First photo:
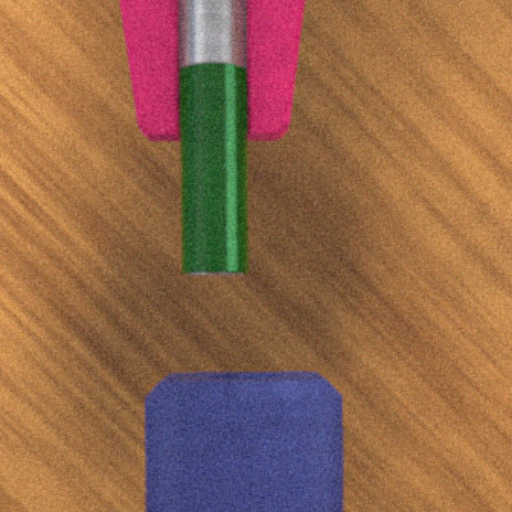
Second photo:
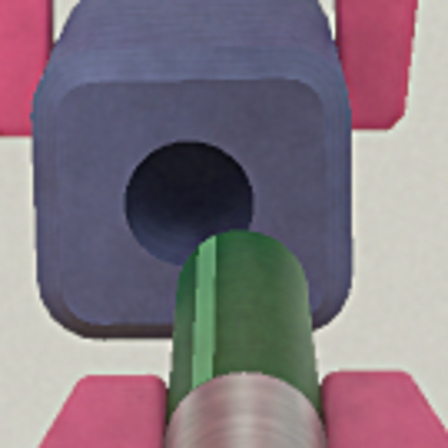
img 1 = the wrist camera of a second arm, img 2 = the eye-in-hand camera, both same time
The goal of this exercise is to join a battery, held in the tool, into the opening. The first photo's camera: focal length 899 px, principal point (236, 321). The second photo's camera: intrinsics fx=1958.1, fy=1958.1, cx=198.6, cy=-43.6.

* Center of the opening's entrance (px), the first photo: (245, 376)
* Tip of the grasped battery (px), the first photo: (215, 275)
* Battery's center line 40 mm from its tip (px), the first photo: (212, 16)
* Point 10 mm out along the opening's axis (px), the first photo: (244, 310)
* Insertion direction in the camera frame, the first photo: [0.01, 1.00, 0.00]
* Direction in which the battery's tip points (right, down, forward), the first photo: [0.01, 1.00, 0.00]
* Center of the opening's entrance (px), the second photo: (189, 203)
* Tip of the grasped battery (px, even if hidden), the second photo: (242, 292)
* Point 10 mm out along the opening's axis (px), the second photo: (186, 237)
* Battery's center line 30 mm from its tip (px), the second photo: (245, 441)
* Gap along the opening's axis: 15.5 mm
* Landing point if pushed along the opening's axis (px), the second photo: (240, 235)
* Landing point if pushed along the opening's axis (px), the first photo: (216, 375)

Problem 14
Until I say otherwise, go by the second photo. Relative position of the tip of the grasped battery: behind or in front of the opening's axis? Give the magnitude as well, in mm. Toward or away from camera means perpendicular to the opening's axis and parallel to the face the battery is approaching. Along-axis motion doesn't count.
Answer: Behind, 2.7 mm

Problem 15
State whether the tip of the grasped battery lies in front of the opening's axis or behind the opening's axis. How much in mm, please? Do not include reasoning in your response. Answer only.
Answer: Behind, 2.7 mm
